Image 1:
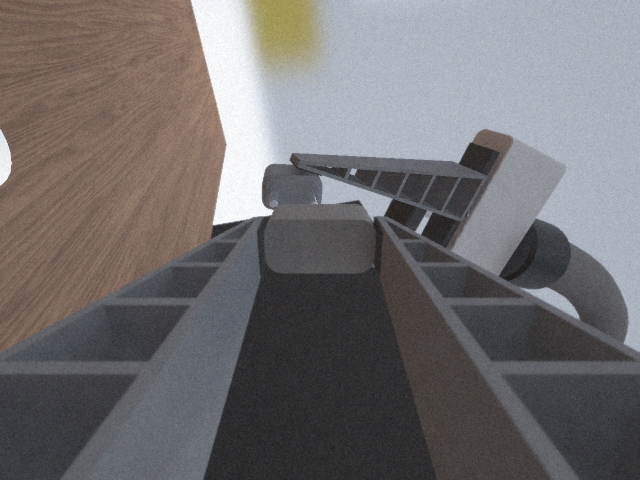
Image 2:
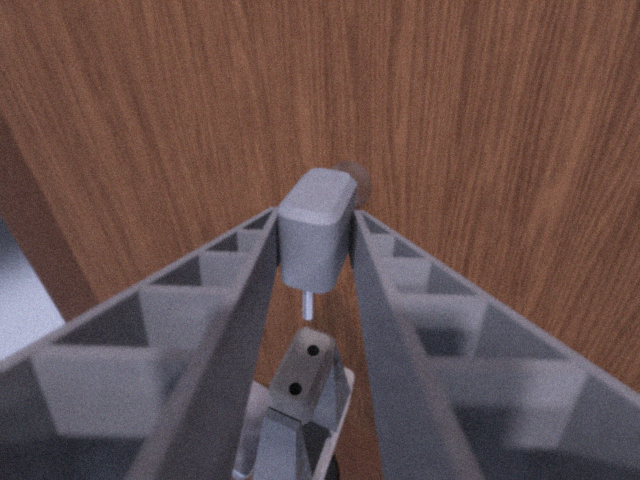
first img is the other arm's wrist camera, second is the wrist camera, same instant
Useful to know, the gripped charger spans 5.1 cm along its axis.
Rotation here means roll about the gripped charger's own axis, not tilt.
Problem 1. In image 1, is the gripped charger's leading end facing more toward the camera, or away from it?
toward

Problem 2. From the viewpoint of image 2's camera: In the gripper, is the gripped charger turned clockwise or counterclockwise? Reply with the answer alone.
clockwise

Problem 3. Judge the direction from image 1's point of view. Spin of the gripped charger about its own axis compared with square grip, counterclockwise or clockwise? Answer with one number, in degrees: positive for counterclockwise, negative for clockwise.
17

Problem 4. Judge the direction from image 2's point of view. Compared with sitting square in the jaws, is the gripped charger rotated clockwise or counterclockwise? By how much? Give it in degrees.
clockwise, 17°
